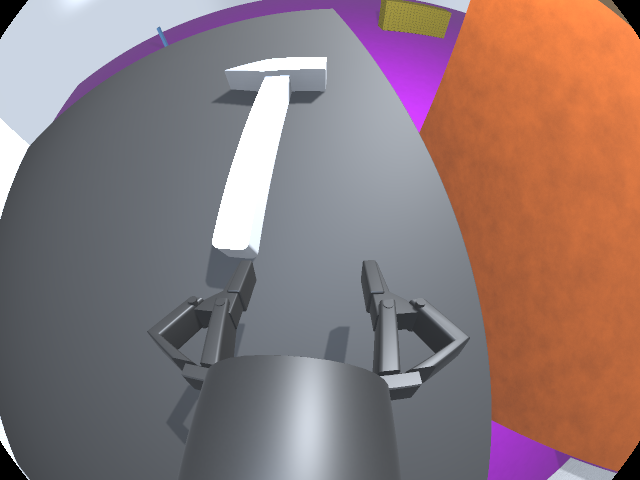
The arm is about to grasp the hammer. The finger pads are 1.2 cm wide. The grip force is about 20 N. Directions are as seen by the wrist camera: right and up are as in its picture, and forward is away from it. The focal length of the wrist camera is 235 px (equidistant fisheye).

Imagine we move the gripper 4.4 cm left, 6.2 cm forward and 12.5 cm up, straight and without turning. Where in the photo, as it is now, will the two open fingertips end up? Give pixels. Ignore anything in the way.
[232, 124] and [295, 118]

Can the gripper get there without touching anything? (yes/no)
no
